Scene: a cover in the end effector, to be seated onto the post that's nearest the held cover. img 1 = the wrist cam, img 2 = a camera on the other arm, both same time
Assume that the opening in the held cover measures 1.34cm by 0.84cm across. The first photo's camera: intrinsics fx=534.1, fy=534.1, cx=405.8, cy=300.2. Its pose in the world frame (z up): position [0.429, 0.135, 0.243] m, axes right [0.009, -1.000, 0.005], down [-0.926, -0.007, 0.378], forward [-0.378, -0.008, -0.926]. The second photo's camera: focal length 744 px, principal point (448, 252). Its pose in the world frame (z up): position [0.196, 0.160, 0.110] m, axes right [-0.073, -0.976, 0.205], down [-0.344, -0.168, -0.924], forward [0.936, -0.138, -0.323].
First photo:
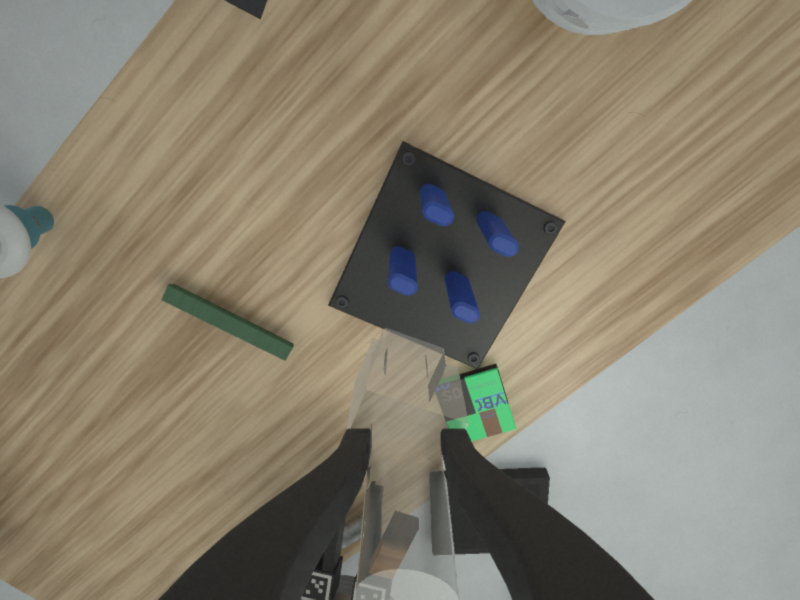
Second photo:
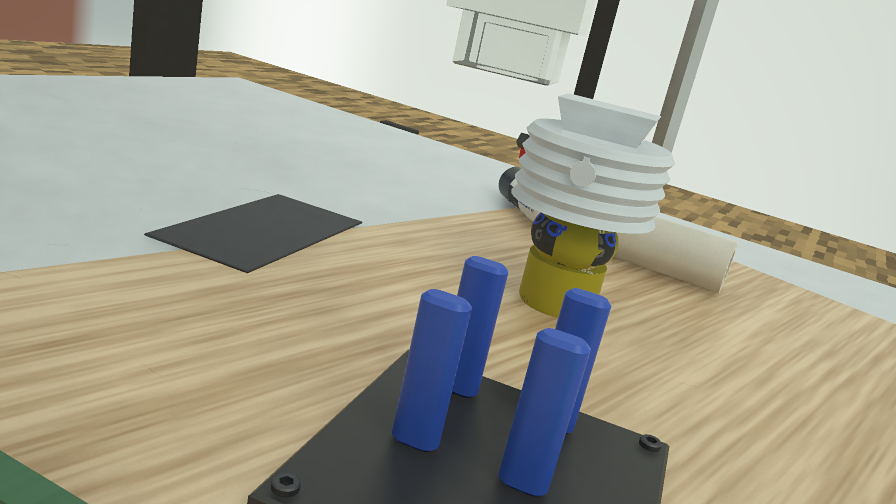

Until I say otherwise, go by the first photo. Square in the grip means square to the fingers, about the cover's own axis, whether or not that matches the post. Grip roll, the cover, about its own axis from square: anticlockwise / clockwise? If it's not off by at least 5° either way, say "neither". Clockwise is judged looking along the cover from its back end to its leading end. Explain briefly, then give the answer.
Across its leading end, its midline runs from (375, 347) to (435, 368)
Square in the fingers, that would run from (373, 358) to (438, 357)
So it's rolled about 22° clockwise
=> clockwise
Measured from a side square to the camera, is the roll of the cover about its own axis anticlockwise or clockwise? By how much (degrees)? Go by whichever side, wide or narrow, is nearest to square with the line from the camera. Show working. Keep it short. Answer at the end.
Across its leading end, its midline runs from (375, 347) to (435, 368)
Square to the camera, that would run from (373, 358) to (438, 357)
So it's rolled about 22° clockwise
=> clockwise, 22°
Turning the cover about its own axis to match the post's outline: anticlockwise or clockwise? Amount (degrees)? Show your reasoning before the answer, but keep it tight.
Across its leading end, its midline runs from (375, 347) to (435, 368)
Matched to the post, that would run from (376, 345) to (434, 370)
So it's rolled about 4° anticlockwise
=> clockwise, 4°
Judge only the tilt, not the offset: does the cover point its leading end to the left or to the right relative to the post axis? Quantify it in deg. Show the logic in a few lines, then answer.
Leading end at (405, 357)
50 mm back along its center line: (406, 465)
If it were straight, that would be at (406, 465)
The difference has a component of 0.0 px to the right
At about 4.49 px/mm, that's 0.0 / 4.49 = 0.0 mm
Its back end leans asin(0.0 / 50) = 0° that way
=> 0°
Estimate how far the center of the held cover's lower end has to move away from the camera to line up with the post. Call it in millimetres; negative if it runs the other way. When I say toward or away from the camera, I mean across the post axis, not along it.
-4.0
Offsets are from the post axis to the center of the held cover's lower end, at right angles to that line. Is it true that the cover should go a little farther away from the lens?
No
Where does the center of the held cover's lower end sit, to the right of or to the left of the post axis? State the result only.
right
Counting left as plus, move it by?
1.1 mm
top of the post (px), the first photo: (402, 285)
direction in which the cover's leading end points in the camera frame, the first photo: [0.00, -0.38, 0.93]
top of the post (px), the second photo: (447, 296)
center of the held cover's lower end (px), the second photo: (506, 72)
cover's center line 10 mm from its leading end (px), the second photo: (518, 23)
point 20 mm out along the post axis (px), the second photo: (465, 215)
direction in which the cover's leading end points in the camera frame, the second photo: [-0.20, 0.92, 0.32]
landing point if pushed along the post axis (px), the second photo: (453, 304)
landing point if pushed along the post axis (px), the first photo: (405, 295)
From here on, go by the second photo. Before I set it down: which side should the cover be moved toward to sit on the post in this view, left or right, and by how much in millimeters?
Left, 1.7 millimeters
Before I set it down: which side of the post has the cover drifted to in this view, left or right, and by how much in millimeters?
Right, 1.7 millimeters
